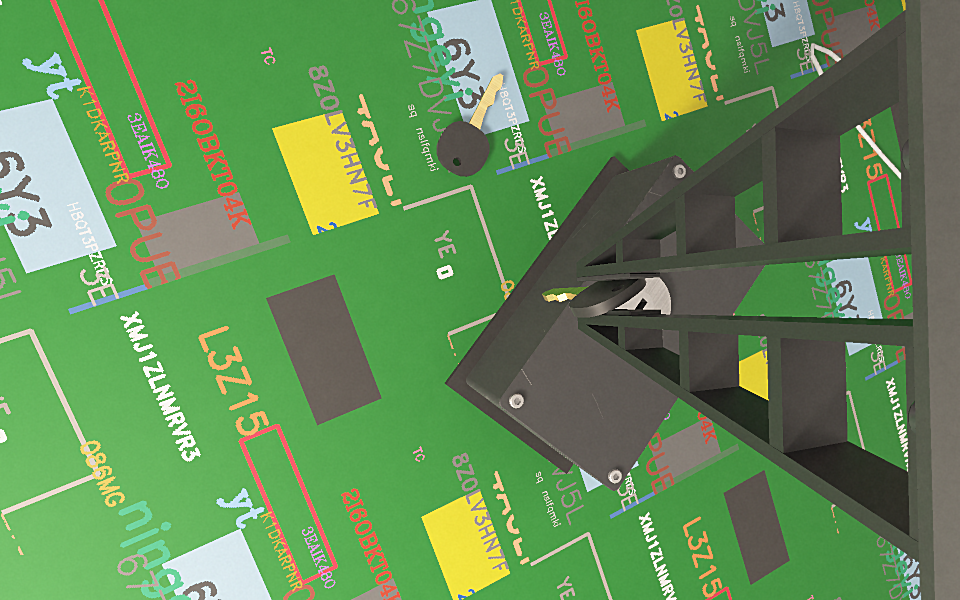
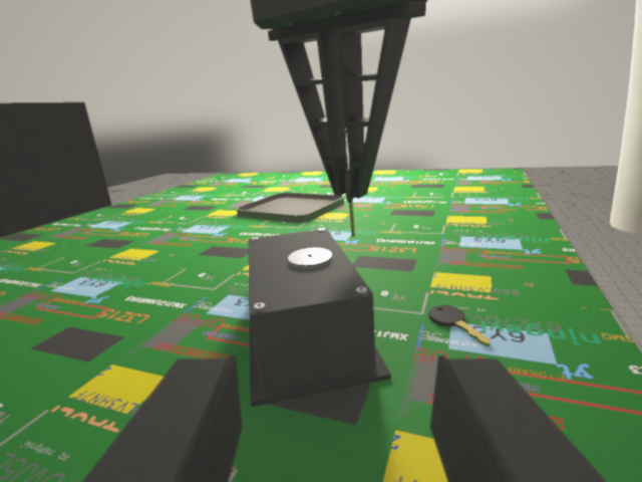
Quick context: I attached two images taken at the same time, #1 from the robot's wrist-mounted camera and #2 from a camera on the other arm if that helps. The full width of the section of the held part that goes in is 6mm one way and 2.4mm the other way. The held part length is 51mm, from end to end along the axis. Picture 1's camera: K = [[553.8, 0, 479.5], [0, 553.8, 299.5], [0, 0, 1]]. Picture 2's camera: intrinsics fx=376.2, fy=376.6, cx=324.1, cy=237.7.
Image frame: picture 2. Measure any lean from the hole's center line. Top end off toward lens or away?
toward

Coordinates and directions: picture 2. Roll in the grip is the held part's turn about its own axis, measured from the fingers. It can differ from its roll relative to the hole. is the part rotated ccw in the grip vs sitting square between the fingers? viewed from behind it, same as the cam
yes

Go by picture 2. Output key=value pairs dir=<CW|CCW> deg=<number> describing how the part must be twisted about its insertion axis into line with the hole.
dir=CCW deg=22

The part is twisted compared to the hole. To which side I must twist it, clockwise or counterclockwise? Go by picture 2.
Counterclockwise

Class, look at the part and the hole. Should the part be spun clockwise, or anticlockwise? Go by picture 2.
anticlockwise

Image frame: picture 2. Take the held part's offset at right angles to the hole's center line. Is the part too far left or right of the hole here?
right

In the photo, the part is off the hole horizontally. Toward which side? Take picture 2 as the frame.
The right side

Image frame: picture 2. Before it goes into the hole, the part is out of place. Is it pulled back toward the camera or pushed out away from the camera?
Pushed out

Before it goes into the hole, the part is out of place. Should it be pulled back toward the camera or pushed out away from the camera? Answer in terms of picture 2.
Pulled back

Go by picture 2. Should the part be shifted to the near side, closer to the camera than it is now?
Yes
